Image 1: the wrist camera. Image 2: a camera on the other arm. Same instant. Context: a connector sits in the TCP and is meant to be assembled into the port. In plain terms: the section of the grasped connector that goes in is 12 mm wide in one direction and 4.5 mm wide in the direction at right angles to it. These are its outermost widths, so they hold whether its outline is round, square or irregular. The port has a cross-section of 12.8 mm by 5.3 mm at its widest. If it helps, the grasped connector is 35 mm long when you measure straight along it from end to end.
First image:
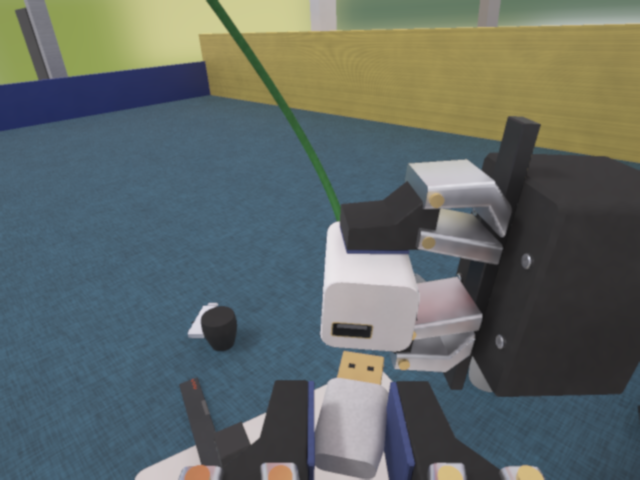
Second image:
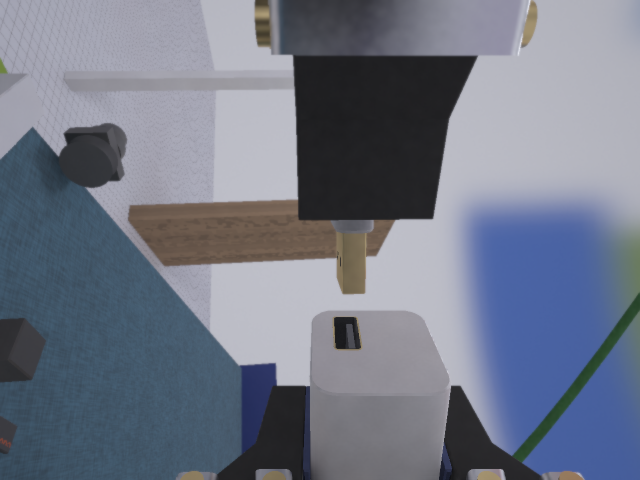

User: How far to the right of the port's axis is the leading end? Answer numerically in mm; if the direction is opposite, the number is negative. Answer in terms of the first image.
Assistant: 3

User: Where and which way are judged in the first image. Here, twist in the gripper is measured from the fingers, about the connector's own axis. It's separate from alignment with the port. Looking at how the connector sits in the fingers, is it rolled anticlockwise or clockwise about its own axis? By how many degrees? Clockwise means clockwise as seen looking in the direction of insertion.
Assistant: 2 degrees anticlockwise

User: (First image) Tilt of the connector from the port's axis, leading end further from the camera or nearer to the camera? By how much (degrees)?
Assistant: 1 degree further

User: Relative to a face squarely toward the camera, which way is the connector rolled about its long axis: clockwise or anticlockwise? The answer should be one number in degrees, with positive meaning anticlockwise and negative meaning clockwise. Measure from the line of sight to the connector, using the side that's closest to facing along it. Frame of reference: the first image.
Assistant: 5

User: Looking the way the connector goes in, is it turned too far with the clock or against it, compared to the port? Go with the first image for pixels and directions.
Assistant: Against it

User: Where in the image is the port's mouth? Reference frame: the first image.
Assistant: [351, 330]

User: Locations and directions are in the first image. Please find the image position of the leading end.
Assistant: [363, 359]

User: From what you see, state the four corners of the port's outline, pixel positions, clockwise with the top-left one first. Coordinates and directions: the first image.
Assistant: [332, 322], [372, 325], [370, 338], [331, 335]

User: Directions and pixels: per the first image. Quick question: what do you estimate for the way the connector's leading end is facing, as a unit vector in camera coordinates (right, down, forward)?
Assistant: [0.21, -0.45, 0.87]

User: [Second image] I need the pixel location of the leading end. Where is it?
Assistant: [350, 285]

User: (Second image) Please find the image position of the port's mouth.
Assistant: [346, 332]

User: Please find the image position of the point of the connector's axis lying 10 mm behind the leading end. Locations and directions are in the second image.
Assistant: [350, 236]

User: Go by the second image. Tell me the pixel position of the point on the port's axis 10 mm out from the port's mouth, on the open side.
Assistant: [347, 291]

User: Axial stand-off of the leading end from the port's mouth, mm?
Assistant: 13 mm

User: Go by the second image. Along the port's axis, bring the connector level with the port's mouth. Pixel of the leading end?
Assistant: [348, 340]

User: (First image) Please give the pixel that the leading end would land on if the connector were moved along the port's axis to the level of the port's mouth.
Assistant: [361, 330]

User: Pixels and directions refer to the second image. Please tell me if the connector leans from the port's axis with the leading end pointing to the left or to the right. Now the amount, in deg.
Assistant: 1 degree right
